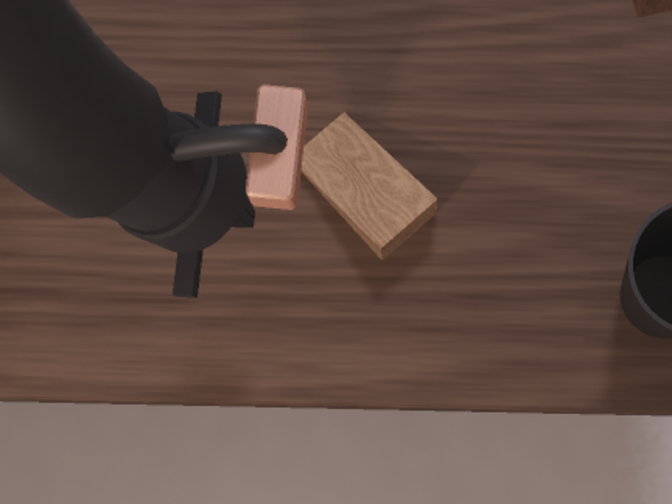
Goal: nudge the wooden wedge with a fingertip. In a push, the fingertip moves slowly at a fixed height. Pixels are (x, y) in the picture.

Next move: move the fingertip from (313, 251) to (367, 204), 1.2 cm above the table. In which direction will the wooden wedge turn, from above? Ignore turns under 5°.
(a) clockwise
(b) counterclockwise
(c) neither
c
